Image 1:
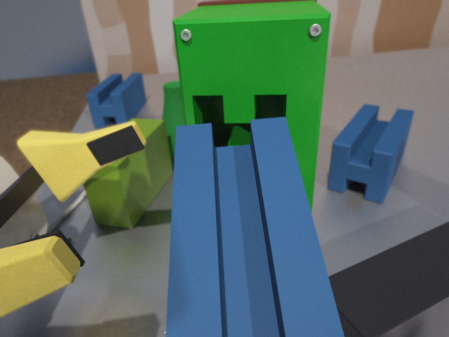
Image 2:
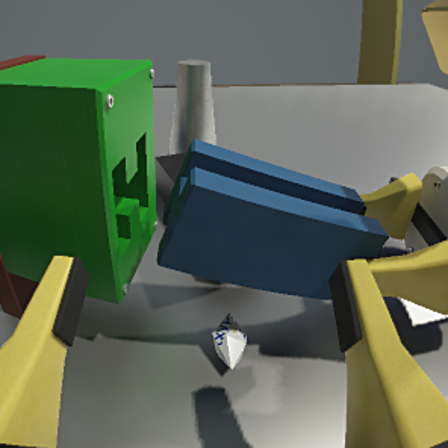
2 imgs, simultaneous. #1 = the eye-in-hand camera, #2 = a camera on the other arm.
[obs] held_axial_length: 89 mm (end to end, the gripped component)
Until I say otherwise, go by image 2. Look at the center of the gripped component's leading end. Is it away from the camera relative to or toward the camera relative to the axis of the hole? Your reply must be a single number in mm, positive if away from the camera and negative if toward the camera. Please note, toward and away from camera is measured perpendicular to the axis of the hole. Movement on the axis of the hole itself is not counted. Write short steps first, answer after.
Image 2: tip at [175, 198], hole at [133, 192]
Image 1: tip at [232, 156], hole at [239, 138]
Let g be the gap along the axis, d the offset away from image 2's camera, and s the offset downward in image 2
s ≈ 0.3 mm
In image 2 it looks 17.1 mm out along the axis: 0.95 g + 0.3 d = 17.1
In image 1 it looks -1.5 mm across the axis (right is positive): 0.94 d - 0.35 s = -1.5
Solving: g = 18.5 mm, d = -1.5 mm
Answer: -1.5

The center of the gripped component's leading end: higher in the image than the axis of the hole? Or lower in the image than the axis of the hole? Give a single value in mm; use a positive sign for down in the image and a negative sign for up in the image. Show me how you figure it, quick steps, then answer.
Tip at [175, 198], hole at [133, 192]
Gap along the axis ≈ 18.4 mm
Pushed straight in, it lands at [132, 193]
Its miss has a component of 0.7 px down in the image
Scale that way ≈ 2.33 px/mm
Offset = 0.7 / 2.33 = 0.3 mm
Answer: 0.3

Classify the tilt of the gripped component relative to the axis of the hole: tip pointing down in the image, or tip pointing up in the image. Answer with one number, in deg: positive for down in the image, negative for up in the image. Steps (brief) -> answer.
Tip at [175, 198]
50 mm back along its center line: [282, 229]
If it were straight, that would be at [298, 207]
The difference has a component of 23.4 px down in the image
At about 2.35 px/mm, that's 23.4 / 2.35 = 10.0 mm
Its rear end leans asin(10.0 / 50) = 12° that way, so its tip points up in the image
Answer: -12

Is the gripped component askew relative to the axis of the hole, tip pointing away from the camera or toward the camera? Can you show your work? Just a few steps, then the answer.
If it were straight, the gripped component would be seen about 79° from end-on
It's seen about 98° from end-on
Its rear end leans 98 - 79 = 19° away from the camera, so its tip points toward the camera
Answer: Toward

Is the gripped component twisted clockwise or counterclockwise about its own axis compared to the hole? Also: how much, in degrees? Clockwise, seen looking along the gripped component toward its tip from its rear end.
0 degrees

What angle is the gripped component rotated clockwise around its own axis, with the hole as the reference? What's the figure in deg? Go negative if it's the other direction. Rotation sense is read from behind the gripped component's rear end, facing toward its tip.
0
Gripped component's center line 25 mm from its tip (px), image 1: [237, 206]
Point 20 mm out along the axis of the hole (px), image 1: [235, 159]
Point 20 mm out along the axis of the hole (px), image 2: [179, 198]
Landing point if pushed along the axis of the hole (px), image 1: [236, 137]

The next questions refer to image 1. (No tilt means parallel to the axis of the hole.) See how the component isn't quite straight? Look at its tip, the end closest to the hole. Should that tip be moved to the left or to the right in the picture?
Right

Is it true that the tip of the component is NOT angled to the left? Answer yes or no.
no
